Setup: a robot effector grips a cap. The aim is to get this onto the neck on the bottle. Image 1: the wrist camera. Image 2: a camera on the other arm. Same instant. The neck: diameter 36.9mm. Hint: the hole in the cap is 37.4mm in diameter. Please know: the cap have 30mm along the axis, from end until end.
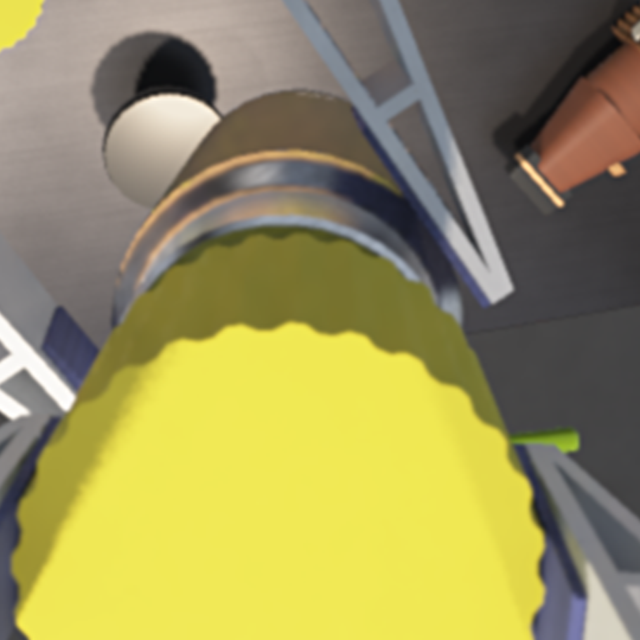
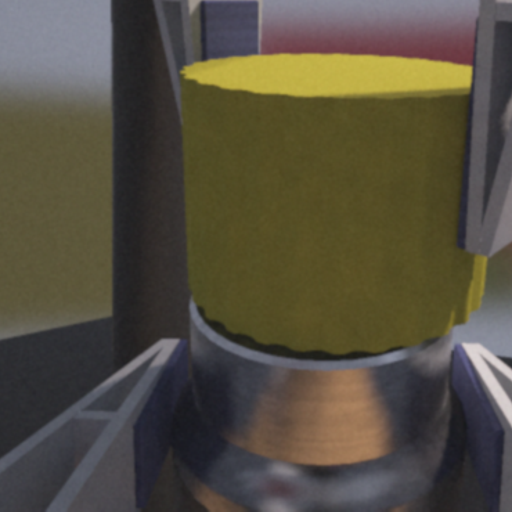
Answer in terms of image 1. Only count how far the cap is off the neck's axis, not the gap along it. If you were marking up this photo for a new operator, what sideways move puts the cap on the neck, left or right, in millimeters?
Left, 1.0 mm
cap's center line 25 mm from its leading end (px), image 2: (341, 107)
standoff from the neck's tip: 0.7 mm
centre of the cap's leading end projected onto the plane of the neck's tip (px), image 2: (335, 280)
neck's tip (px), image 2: (322, 291)
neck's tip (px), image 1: (282, 387)
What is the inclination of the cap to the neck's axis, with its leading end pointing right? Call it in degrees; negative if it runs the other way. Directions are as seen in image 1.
0
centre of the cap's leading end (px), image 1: (288, 428)
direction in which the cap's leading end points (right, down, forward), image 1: [-0.01, -0.17, 0.98]
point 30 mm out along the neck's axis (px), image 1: (270, 526)
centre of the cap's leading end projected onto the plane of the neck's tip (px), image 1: (288, 425)
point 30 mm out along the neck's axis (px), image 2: (327, 79)
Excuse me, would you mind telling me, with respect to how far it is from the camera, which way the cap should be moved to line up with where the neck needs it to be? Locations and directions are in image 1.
Nearer the camera
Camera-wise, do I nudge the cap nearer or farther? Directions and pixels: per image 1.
nearer
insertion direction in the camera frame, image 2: [-0.03, 0.96, 0.29]
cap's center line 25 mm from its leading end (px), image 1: (280, 548)
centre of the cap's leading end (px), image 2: (336, 275)
